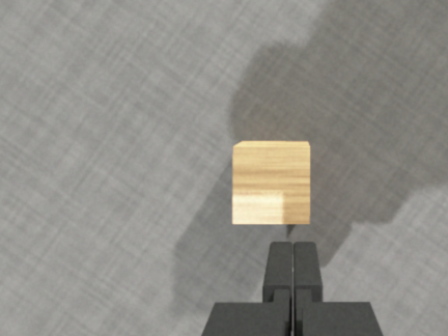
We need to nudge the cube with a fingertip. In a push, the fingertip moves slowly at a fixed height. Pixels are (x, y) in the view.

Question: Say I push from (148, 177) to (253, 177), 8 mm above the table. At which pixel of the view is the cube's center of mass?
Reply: (273, 179)

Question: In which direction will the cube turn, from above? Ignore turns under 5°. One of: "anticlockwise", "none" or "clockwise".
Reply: none
